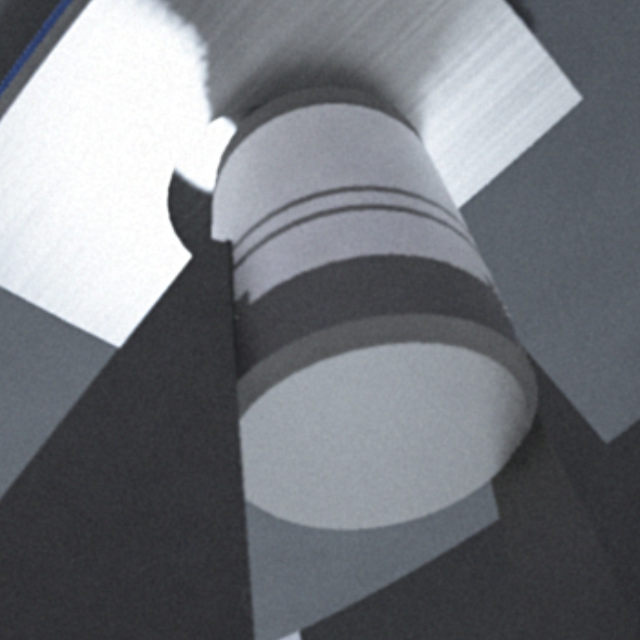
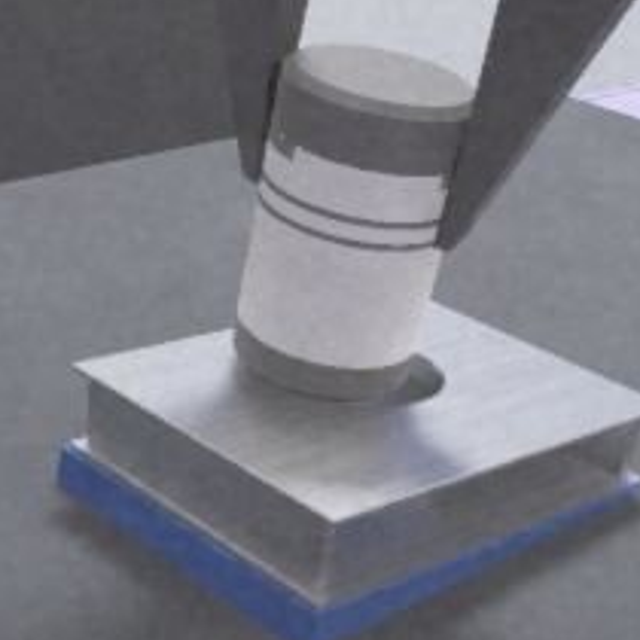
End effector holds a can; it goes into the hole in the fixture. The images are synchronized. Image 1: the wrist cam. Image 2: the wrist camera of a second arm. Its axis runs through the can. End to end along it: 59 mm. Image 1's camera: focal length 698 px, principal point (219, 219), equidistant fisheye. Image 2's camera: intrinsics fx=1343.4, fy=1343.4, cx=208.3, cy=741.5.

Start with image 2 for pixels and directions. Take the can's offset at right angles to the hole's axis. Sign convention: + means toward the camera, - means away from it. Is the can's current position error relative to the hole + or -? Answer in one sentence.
The error is +.
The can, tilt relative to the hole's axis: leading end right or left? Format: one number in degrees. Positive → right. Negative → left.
-4
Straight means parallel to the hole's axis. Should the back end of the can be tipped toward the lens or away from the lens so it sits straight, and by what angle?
Away from the lens, 4°
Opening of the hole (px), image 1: (277, 200)
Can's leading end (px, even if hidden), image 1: (322, 182)
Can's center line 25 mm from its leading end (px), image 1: (342, 268)
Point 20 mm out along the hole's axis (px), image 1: (294, 273)
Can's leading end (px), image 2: (318, 362)
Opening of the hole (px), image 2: (353, 367)
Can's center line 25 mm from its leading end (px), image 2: (344, 249)
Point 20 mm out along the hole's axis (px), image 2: (368, 276)
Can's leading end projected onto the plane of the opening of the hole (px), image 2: (317, 370)
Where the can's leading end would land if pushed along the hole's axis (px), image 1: (320, 176)
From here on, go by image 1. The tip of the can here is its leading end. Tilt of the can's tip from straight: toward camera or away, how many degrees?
Away, 5°
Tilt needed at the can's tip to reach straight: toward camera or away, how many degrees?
Toward, 5°
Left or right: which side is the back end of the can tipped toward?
Left
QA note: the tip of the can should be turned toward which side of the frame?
Left
